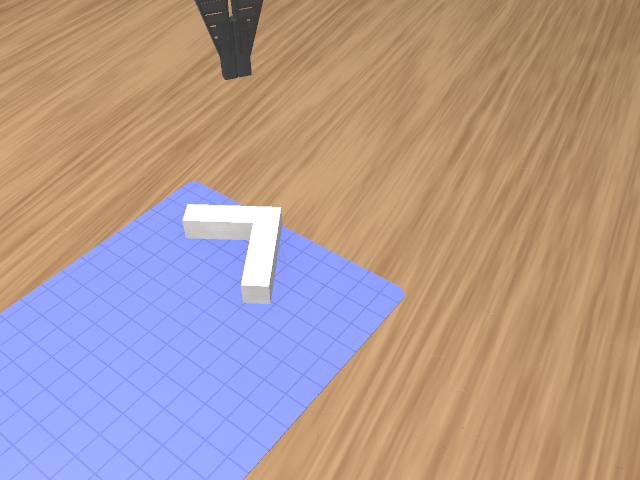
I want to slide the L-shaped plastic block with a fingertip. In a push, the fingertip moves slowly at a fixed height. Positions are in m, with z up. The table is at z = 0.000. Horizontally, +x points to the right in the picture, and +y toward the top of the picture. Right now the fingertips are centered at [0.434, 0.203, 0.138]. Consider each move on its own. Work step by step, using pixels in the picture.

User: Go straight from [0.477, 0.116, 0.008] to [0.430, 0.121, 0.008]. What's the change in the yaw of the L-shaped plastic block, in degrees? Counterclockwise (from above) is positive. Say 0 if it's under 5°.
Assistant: Center of mass: [246, 240]
Path: [302, 294] to [238, 290]
Looking along the push, its line passes 0.052 m left of the center of mass.
Pushing on the left turns it clockwise.
Answer: -26

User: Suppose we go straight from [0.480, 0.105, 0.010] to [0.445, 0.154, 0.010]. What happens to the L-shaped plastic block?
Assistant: Center of mass: [246, 240]
Path: [305, 304] to [261, 256]
The line of the push goes through the center of mass.
The fingertip meets that side 51° from head-on, so it slides along it, and the force ends up left of the center of mass.
That turns it clockwise.
Answer: It slides, and turns clockwise by about 20° (seen from above).
